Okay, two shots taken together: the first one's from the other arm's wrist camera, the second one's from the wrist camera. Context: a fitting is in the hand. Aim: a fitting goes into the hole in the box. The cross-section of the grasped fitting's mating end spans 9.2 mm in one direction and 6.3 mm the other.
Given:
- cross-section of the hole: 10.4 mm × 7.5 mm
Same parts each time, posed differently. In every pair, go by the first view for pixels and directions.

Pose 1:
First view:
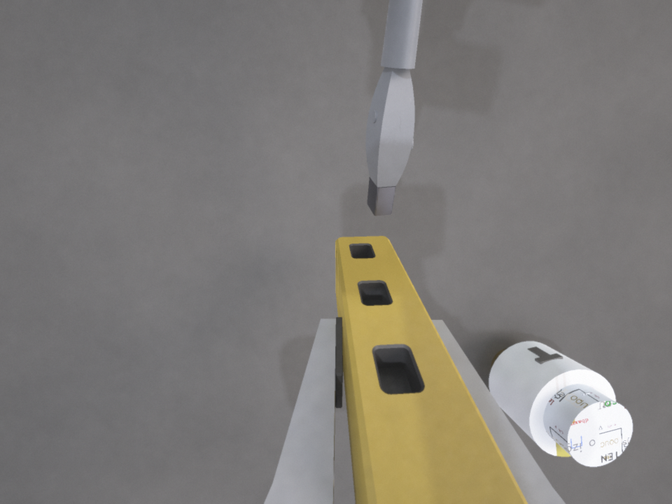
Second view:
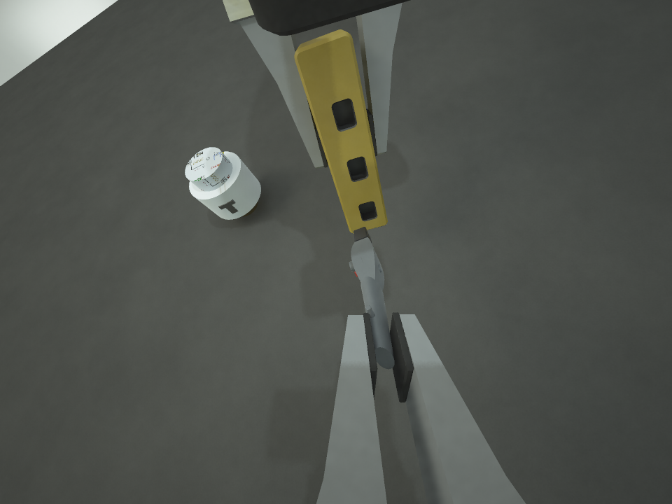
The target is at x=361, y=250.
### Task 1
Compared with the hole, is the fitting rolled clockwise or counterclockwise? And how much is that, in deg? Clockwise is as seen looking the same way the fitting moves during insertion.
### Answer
counterclockwise, 8°

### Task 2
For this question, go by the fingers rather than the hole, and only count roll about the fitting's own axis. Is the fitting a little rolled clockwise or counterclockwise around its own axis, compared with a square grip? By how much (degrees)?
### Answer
counterclockwise, 23°

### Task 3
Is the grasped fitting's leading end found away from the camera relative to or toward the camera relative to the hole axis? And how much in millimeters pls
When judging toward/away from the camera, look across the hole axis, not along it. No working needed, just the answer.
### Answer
away, 4 mm

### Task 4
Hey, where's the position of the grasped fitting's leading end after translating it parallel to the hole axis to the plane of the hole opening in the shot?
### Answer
x=375, y=246

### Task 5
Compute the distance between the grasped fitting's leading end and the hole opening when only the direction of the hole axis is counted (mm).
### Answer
15 mm

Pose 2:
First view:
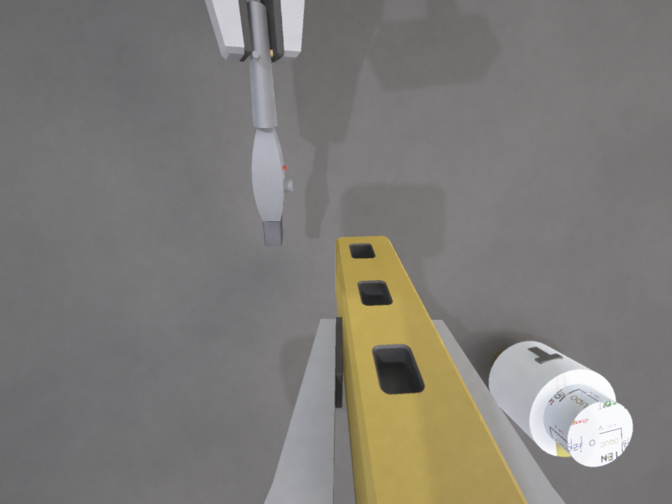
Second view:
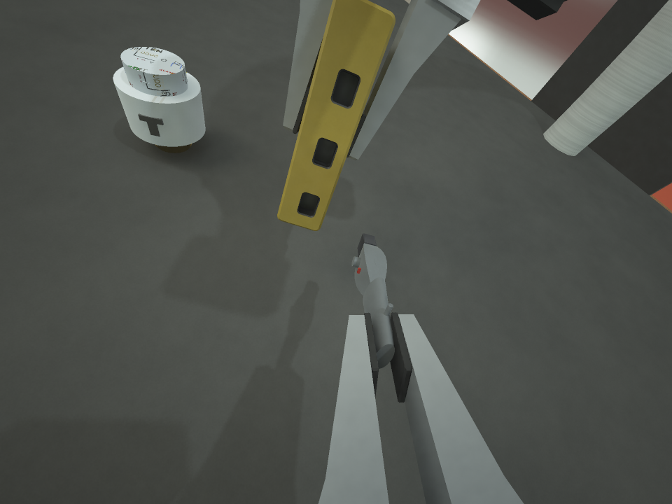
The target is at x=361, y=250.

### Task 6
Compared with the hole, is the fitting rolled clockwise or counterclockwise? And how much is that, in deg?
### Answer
counterclockwise, 4°

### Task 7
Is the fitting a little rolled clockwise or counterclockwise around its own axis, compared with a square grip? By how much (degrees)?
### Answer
clockwise, 17°

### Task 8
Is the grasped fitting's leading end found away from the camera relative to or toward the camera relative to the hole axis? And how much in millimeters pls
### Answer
away, 10 mm

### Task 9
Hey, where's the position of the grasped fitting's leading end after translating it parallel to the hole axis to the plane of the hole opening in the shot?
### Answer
x=274, y=241

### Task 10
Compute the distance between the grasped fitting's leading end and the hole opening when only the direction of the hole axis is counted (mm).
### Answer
0 mm

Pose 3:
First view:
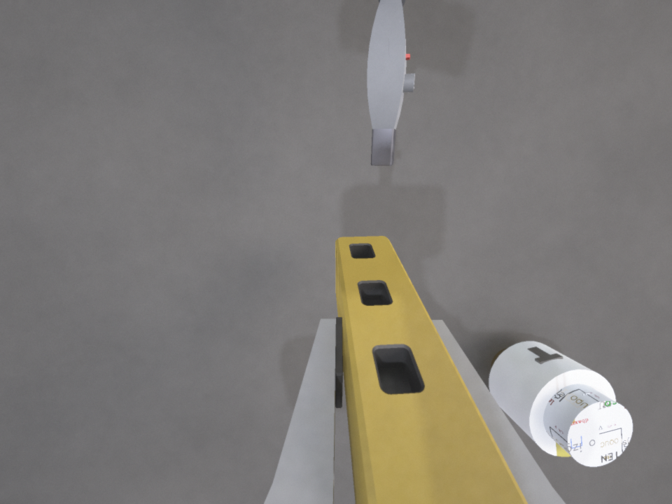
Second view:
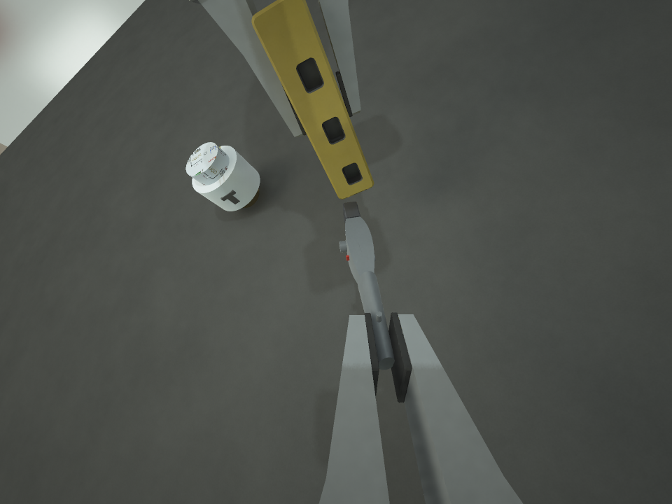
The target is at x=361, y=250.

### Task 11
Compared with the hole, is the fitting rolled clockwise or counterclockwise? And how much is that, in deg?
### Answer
clockwise, 18°

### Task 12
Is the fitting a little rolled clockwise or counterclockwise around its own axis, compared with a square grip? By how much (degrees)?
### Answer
counterclockwise, 4°

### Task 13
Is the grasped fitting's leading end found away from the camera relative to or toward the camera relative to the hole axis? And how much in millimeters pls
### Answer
away, 2 mm

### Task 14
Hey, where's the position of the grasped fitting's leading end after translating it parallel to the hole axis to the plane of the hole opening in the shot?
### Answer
x=375, y=249

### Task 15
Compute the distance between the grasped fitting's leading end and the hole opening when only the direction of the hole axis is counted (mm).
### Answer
30 mm
